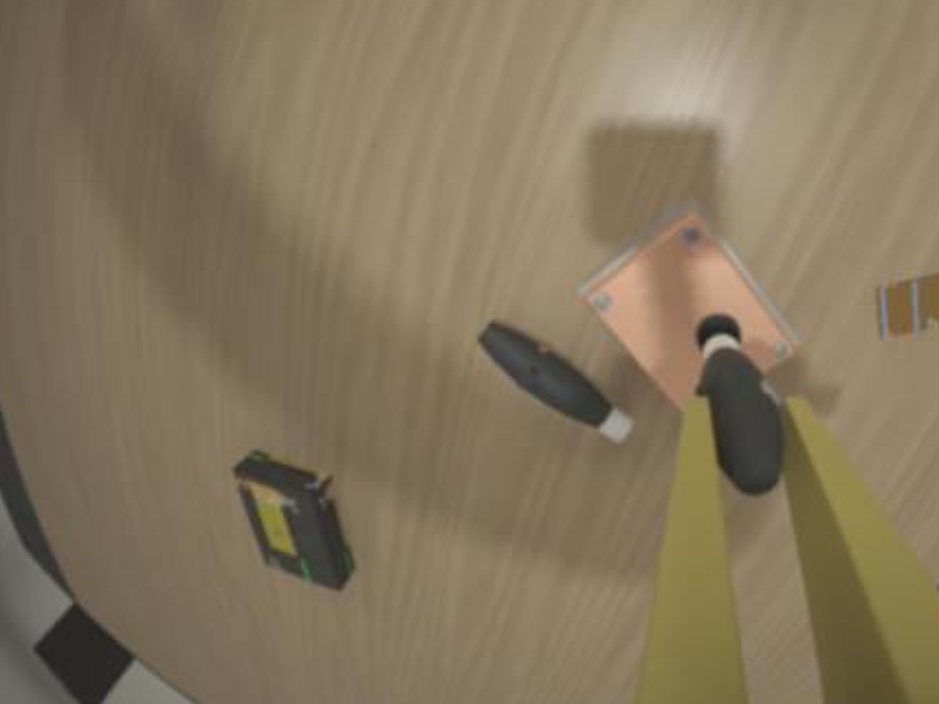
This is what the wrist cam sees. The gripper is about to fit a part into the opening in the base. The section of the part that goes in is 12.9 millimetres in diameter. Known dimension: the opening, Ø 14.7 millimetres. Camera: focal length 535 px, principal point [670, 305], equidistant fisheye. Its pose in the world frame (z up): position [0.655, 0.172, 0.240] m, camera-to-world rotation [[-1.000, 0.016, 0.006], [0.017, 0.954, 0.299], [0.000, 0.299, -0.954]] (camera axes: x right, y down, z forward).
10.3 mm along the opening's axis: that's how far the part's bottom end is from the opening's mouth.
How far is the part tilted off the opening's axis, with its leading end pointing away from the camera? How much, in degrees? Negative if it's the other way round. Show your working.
Leading end at [721, 351]
50 mm back along its center line: [739, 415]
If it were straight, that would be at [737, 421]
The difference has a component of 4.5 px nearer to the camera
At about 3.15 px/mm, that's 4.5 / 3.15 = 1.4 mm
Its rear end leans asin(1.4 / 50) = 2° that way, so its leading end points further from the camera
So: +2

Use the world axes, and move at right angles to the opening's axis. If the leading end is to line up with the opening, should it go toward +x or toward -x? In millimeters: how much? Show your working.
Move to the right ≈ 0.2 mm, along [-0.97, -0.23, 0.00]
Move further from the camera ≈ -1.7 mm, along [-0.23, 0.97, 0.00]
x: 0.2 × -0.97 + -1.7 × -0.23 = 0.2 mm
So: 0.2 mm +x

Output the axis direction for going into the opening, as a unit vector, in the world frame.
[0.00, 0.00, -1.00]

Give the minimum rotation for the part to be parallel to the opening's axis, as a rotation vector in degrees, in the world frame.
[-2, 1, 0]

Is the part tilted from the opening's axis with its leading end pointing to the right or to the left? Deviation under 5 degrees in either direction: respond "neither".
neither

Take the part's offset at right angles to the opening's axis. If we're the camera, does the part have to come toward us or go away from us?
toward us

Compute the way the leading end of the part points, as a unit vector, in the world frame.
[0.01, 0.03, -1.00]

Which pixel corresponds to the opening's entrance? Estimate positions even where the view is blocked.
[718, 337]

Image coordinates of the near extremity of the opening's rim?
[714, 319]

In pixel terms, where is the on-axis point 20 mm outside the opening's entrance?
[723, 357]

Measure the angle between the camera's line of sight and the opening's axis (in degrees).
21

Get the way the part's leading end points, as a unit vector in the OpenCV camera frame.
[-0.01, -0.27, 0.96]

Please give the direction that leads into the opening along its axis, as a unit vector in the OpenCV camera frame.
[0.00, -0.30, 0.95]

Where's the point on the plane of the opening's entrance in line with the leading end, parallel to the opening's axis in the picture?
[719, 341]
